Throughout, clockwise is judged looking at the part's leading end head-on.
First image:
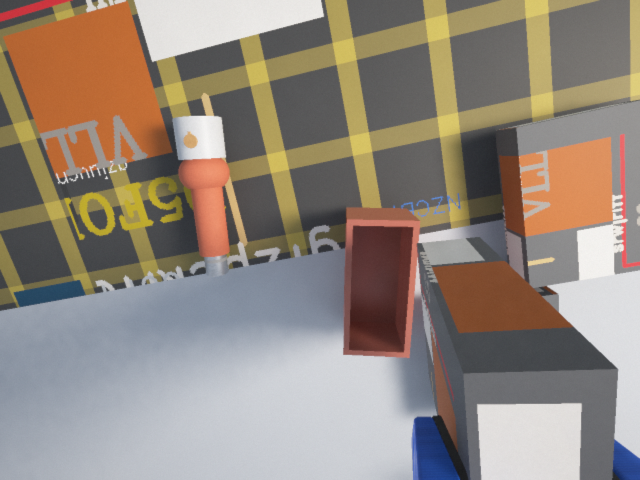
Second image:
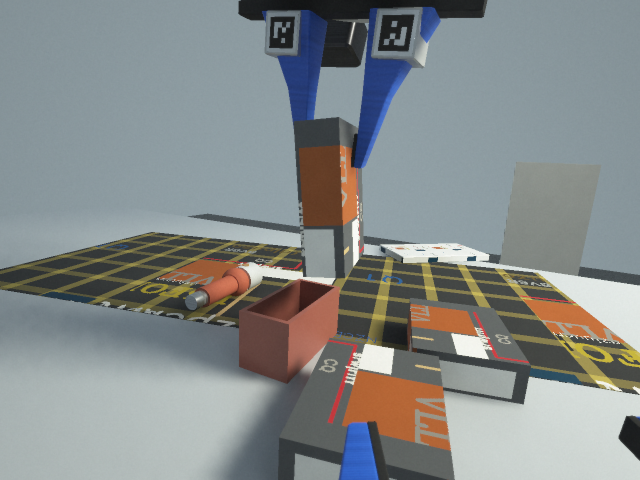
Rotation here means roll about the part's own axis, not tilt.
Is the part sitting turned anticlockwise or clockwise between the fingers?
Clockwise
